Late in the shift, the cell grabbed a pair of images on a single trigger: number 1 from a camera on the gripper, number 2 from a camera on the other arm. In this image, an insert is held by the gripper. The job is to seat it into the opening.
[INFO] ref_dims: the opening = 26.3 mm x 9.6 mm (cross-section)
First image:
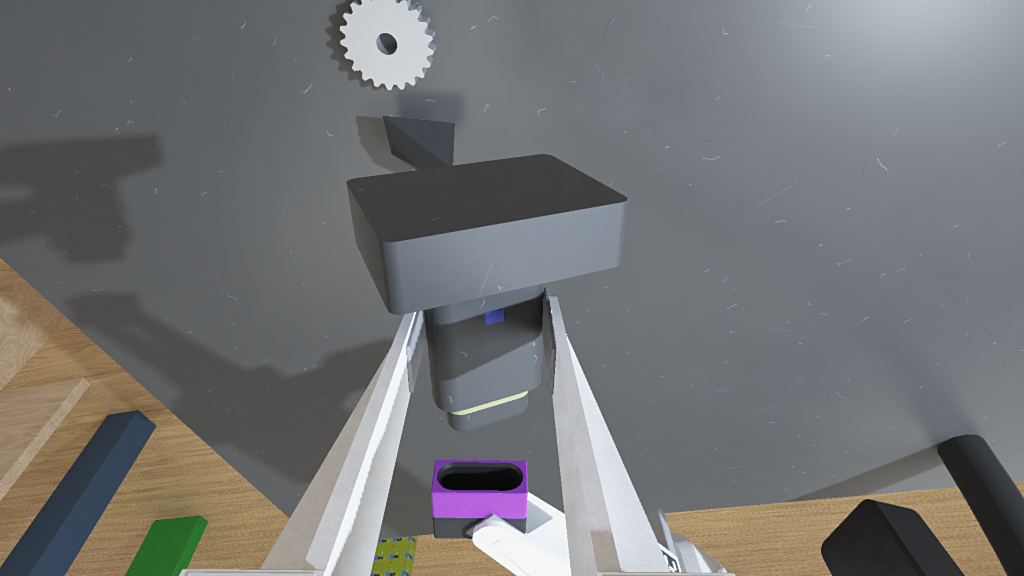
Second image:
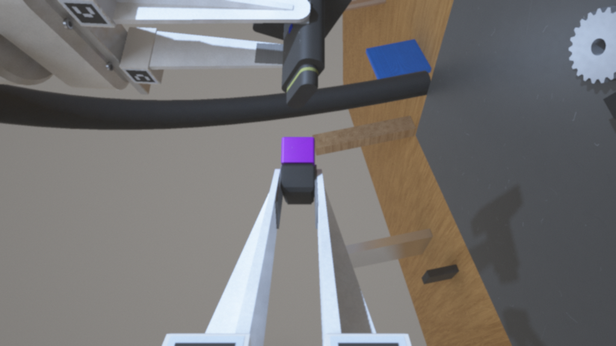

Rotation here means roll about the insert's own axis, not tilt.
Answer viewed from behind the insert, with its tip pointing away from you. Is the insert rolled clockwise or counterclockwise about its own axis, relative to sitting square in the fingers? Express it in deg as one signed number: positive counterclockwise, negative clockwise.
24
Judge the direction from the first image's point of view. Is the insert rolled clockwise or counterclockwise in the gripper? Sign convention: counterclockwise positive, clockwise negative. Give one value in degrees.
24
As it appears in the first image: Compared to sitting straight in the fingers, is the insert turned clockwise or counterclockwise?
counterclockwise
